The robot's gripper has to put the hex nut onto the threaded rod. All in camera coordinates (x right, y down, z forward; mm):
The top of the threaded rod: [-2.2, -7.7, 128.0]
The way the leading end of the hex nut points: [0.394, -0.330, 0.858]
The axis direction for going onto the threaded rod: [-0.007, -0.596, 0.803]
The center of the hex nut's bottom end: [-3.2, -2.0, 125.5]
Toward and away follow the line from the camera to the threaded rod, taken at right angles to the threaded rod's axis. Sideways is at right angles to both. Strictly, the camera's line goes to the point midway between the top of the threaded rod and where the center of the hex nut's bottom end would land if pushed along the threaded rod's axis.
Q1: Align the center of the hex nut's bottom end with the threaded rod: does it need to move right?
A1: yes

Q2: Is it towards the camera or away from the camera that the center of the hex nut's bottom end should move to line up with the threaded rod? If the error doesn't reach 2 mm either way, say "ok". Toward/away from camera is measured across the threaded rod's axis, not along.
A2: towards

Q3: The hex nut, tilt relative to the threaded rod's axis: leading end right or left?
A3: right

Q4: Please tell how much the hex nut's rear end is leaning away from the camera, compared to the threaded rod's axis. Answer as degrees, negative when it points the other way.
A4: -15
